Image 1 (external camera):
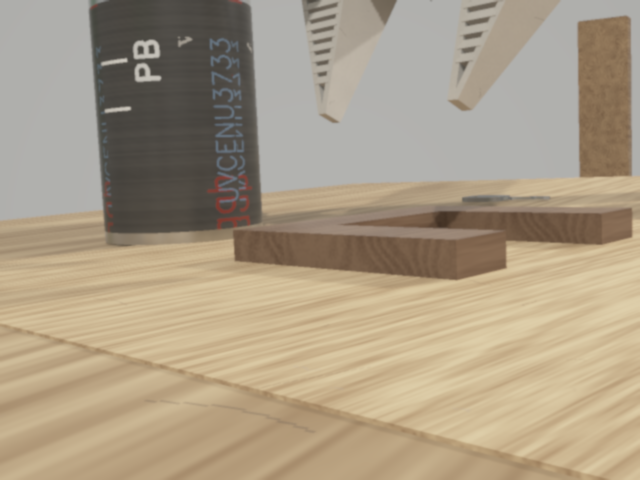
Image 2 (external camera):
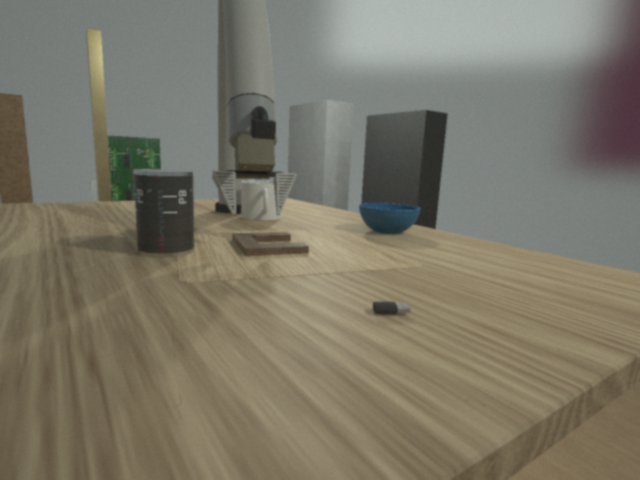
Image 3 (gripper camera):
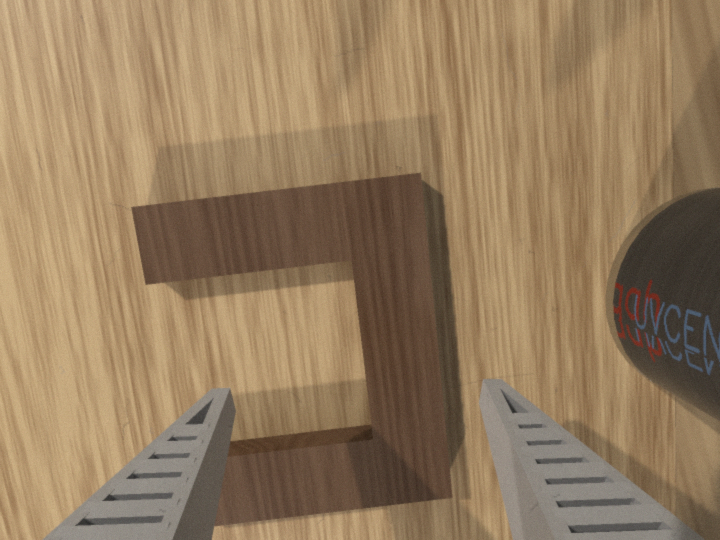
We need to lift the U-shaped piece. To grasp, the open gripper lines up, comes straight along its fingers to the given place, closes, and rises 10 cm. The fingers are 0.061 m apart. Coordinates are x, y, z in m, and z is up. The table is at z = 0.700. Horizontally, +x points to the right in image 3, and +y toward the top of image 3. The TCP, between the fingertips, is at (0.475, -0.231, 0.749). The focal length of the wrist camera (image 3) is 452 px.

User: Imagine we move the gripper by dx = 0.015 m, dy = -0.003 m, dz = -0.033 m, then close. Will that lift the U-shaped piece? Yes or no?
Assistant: No
